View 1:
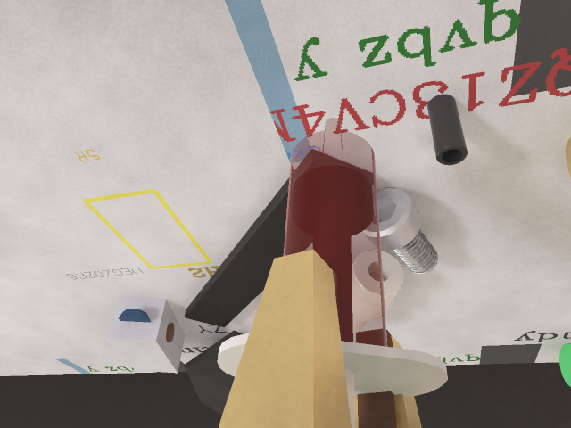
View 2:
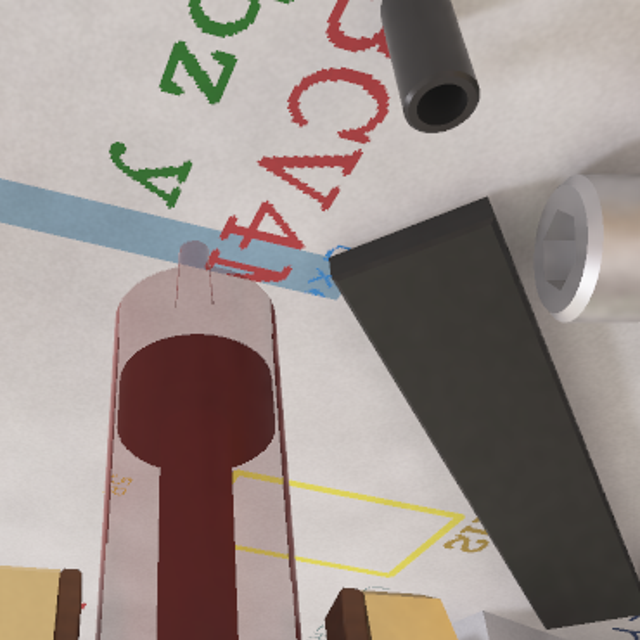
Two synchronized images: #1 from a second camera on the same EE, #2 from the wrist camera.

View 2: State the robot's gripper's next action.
Move the gripped syringe 27.5 mm to the right and 13.6 mm toward the viewer. Then push it straight in.
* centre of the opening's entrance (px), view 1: [451, 156]
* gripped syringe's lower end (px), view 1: [332, 123]
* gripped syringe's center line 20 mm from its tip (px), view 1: [332, 190]
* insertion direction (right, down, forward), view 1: [0.07, -0.80, 0.59]
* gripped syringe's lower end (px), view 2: [193, 251]
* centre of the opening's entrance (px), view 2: [442, 105]
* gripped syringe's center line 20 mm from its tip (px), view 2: [195, 382]
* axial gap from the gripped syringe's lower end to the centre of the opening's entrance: 0.1 mm
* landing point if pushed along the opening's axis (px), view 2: [193, 250]
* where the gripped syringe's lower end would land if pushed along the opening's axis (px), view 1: [332, 122]
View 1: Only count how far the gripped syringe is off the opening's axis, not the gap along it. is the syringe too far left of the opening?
yes
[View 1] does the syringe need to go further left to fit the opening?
no
